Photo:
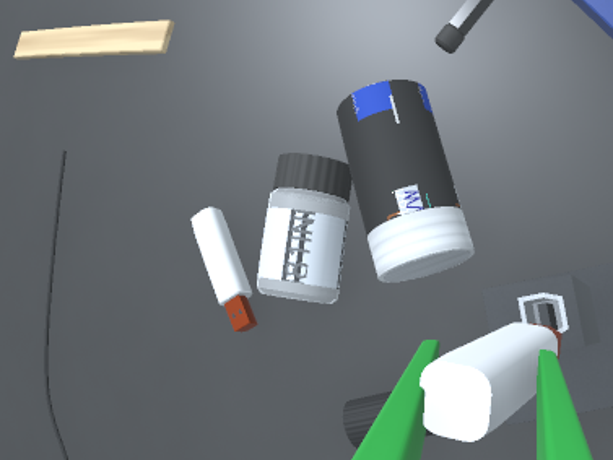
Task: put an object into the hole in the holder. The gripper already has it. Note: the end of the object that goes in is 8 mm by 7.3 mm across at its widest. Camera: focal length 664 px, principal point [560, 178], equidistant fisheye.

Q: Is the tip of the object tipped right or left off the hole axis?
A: Right

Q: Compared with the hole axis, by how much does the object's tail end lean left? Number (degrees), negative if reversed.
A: 6.6

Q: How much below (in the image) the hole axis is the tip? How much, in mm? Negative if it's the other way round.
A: 5.9

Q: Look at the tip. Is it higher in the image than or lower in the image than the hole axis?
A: Lower

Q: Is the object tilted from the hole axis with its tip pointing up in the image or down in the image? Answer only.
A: Up

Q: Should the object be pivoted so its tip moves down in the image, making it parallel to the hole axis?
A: Yes

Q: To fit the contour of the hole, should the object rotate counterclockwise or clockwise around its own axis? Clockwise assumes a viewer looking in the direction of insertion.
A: Counterclockwise

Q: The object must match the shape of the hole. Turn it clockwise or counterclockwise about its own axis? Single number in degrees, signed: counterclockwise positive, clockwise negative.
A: 19.3

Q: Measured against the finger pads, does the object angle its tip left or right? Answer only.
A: Right

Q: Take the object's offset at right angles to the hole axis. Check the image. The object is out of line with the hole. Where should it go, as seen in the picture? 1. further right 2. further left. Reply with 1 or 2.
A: 2

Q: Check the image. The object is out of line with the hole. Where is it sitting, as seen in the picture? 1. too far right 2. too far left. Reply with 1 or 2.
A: 1

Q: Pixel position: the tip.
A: [544, 343]

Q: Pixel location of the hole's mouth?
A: [543, 316]

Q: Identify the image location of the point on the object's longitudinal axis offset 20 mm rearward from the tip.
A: [516, 361]

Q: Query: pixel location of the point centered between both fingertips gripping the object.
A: [488, 358]

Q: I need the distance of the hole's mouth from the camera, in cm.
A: 15.4 cm

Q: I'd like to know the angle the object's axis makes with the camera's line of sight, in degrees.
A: 19.0

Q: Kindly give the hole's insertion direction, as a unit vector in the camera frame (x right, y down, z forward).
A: [0.14, 0.22, 0.96]

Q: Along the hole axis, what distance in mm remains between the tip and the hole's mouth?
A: Can't tell exactly when looking along the axis: about 0 to 17 mm. A look from the side would settle it.

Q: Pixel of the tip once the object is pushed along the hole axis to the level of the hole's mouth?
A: [550, 342]

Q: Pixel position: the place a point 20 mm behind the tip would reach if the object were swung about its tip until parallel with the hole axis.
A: [527, 345]
